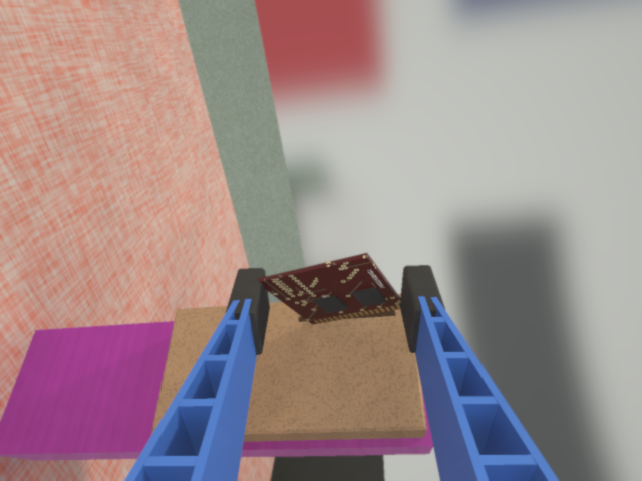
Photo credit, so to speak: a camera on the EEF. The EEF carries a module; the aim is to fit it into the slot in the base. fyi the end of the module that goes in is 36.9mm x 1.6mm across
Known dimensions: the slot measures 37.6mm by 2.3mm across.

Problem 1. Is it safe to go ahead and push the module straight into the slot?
No. Tilt the module's back end 16° to the right and 4° nearer to the camera, pivoting on its leading end. Move the module 4.1 mm to the left and 2.8 mm further from the camera. Then slide it straight in.
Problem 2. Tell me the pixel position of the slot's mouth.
(346, 315)
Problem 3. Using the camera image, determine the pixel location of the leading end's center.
(357, 314)
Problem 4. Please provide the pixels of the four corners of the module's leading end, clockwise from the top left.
(312, 320), (405, 303), (406, 308), (312, 324)
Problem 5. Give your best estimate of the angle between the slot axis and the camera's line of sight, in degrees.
23
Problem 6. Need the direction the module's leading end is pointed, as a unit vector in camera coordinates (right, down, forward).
[0.43, 0.49, 0.76]
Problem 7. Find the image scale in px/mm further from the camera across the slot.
2.4
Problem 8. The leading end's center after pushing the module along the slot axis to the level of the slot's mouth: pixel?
(358, 319)
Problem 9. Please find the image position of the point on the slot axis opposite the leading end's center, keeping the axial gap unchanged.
(344, 310)
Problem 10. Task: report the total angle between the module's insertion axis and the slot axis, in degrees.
16
